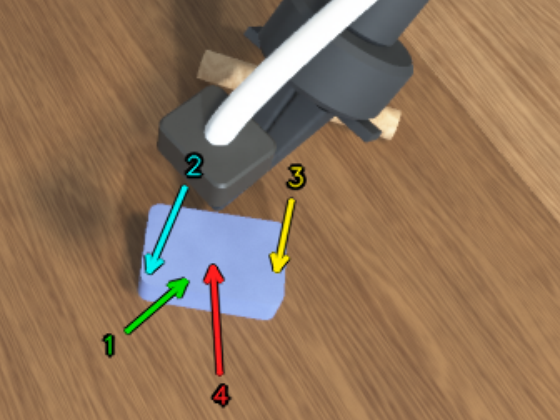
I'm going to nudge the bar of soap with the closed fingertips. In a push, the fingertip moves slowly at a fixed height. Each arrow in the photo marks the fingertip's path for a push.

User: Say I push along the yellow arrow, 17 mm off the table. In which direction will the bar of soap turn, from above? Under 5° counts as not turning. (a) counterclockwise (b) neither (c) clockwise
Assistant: c
